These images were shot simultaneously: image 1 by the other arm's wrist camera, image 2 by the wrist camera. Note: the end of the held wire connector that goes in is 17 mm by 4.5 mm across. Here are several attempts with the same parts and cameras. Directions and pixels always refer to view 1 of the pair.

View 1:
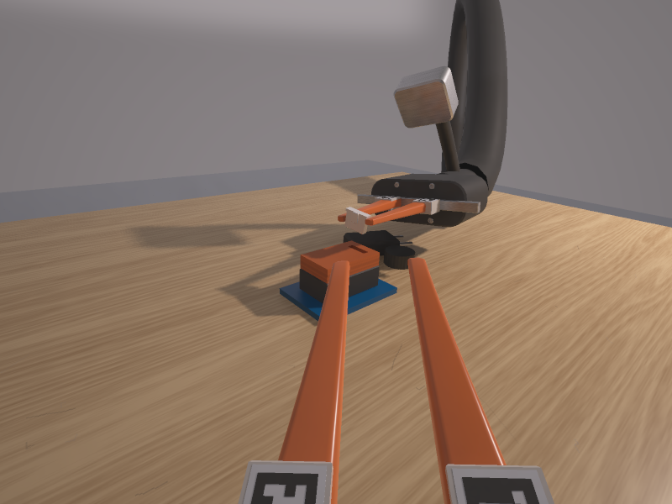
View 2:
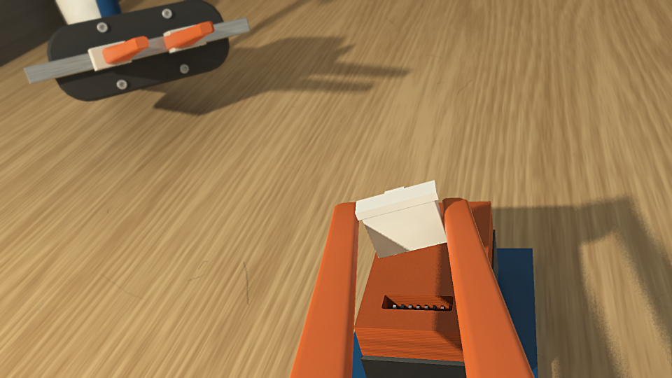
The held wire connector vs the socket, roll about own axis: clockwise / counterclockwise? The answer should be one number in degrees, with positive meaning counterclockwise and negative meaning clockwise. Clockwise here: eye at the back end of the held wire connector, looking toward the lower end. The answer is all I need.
+11
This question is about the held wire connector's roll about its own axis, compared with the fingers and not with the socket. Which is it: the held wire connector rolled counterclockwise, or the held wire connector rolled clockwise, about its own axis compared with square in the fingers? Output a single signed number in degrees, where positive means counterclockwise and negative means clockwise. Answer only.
-1
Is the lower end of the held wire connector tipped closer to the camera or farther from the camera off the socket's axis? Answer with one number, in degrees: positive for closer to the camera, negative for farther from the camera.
-6

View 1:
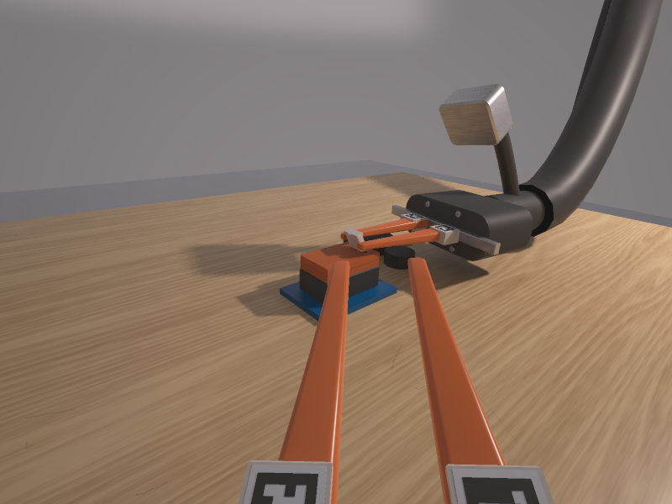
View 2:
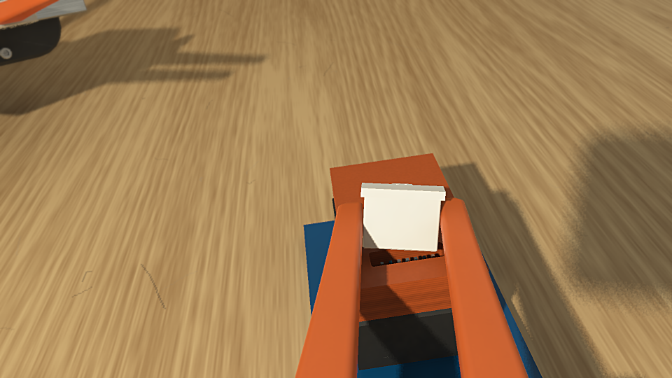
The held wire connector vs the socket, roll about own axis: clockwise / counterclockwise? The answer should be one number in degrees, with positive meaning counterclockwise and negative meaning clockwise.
-10
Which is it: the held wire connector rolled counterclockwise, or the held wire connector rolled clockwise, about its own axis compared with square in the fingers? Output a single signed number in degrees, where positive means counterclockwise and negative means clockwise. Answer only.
+1
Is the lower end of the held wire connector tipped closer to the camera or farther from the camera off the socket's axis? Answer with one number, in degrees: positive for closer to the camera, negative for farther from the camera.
-8

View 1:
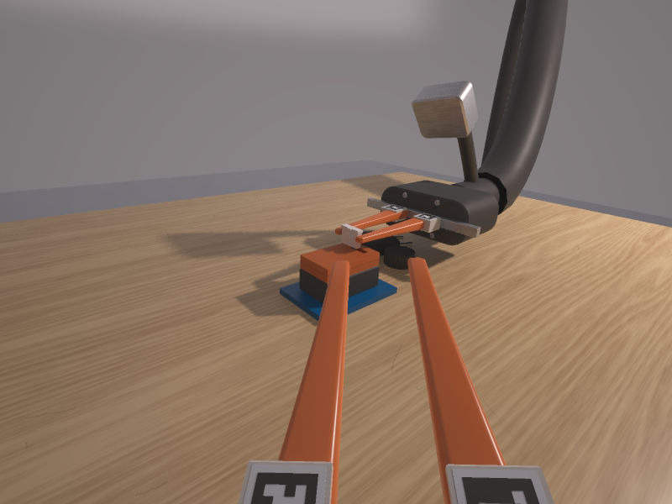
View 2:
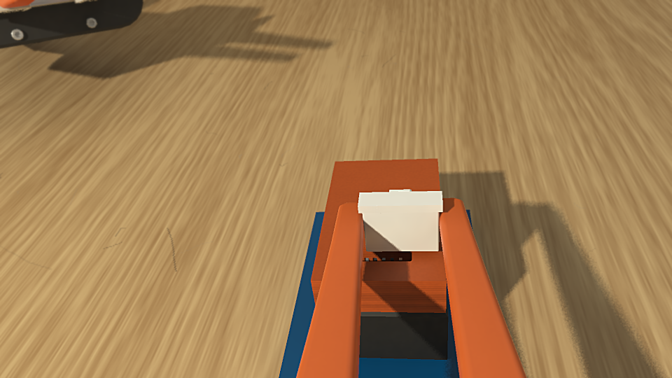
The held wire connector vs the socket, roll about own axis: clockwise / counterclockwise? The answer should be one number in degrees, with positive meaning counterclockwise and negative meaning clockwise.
0
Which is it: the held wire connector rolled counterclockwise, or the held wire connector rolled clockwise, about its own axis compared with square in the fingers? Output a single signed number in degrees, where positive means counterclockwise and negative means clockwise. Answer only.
-3
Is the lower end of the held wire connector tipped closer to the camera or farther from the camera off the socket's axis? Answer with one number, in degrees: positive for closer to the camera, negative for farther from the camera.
+1

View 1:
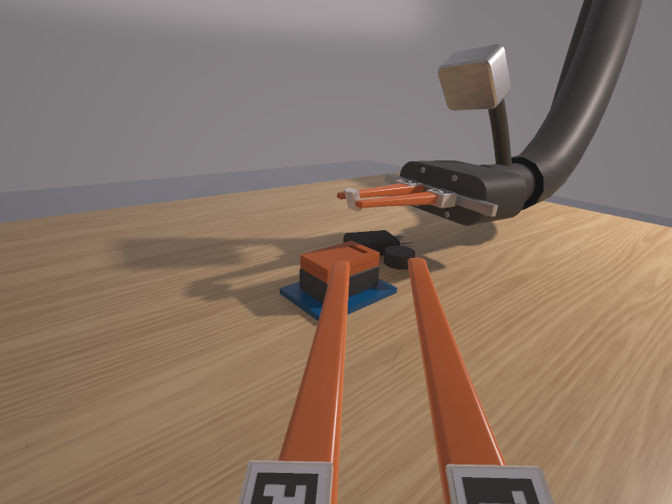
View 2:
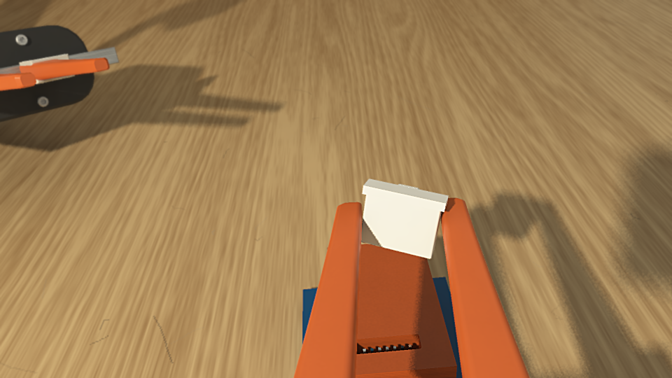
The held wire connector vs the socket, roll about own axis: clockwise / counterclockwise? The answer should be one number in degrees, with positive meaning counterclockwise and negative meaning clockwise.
-21
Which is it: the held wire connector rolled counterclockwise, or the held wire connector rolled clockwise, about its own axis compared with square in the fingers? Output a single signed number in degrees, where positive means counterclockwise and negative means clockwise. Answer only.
-13

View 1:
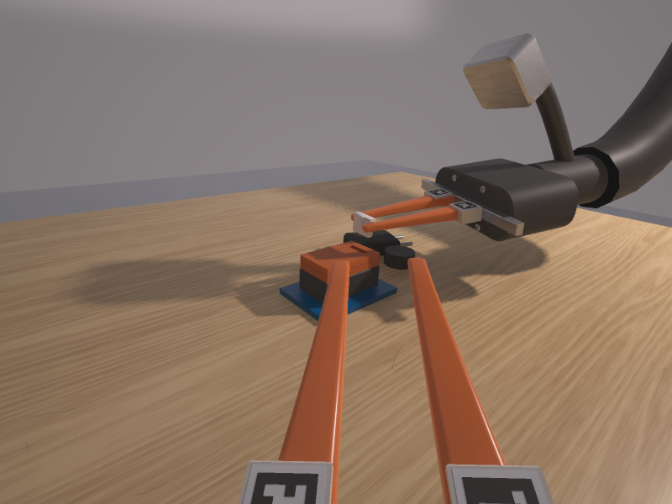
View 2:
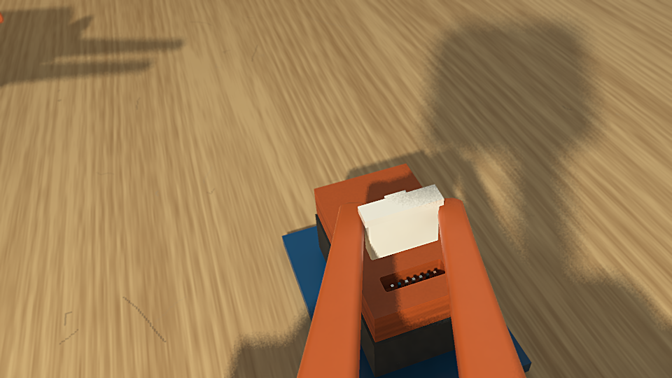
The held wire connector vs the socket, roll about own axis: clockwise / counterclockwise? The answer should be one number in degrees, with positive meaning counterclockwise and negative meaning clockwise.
-2
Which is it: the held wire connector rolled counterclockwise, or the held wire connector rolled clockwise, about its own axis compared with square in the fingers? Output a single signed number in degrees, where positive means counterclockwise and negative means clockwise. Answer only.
+20
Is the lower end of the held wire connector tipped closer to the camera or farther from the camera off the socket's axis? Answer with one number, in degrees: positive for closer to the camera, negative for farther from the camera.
-2

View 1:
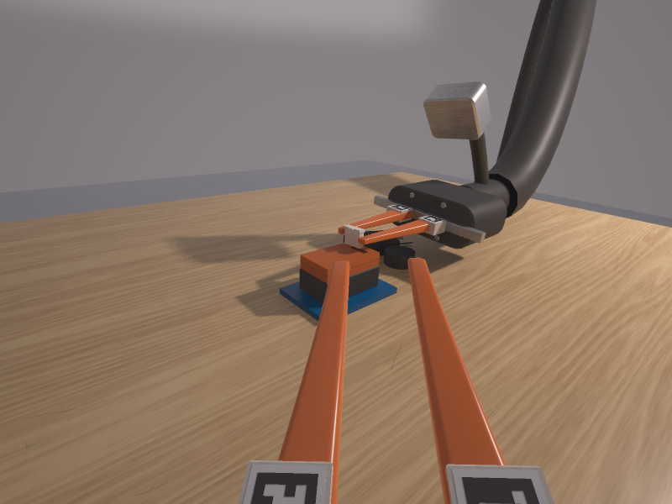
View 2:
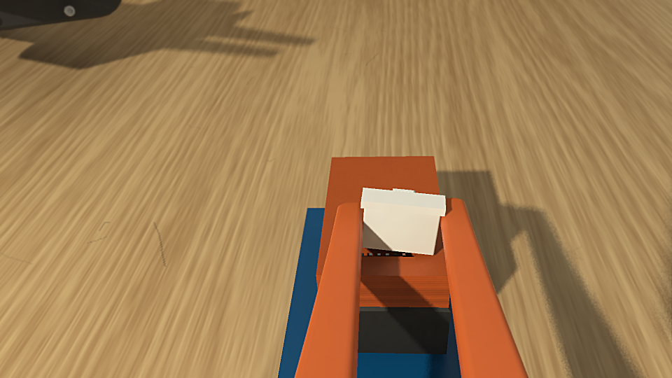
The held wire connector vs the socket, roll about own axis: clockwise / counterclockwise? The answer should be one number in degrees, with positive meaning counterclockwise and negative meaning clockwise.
-4
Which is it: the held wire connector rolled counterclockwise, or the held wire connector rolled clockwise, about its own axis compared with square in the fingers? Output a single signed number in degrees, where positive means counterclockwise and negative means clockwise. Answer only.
-4
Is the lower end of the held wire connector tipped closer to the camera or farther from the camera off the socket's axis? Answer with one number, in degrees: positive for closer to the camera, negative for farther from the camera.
+3
